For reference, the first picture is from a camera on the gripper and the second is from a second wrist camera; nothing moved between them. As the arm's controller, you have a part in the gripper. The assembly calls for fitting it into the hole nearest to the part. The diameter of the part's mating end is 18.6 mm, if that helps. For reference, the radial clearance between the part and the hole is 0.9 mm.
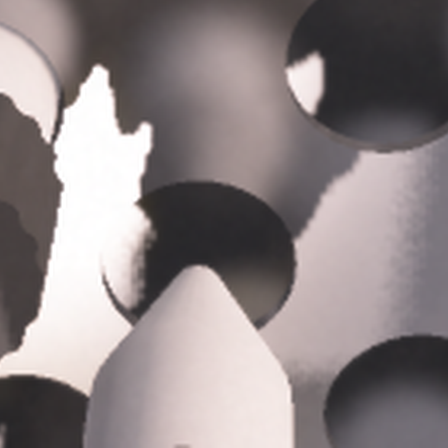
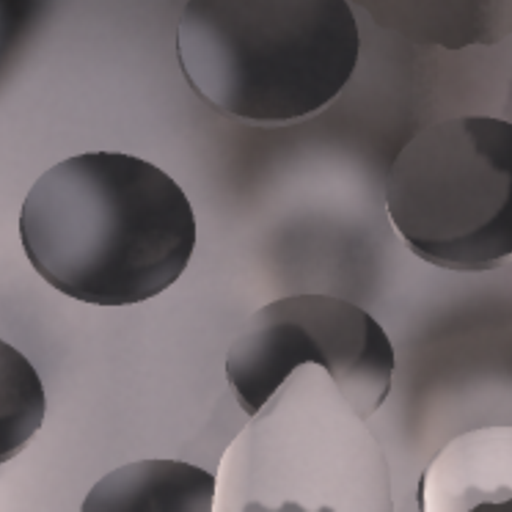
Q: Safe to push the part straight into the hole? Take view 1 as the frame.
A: Yes. It's lined up and straight, so guide it straight in.

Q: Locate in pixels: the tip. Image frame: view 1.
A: [197, 285]

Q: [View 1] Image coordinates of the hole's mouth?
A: [198, 265]

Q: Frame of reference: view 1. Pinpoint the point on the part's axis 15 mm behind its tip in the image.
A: [191, 392]

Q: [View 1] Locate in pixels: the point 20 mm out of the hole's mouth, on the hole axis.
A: [191, 408]

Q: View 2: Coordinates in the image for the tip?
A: [309, 378]

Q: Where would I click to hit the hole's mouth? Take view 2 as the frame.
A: [310, 367]

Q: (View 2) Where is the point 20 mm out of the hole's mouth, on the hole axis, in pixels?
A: [302, 491]

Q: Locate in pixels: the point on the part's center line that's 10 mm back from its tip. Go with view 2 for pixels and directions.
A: [306, 438]

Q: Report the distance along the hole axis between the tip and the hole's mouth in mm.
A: 2.6 mm

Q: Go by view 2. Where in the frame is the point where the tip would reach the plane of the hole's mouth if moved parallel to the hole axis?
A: [310, 364]

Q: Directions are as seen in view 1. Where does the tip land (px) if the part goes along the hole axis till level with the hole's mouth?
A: [198, 268]
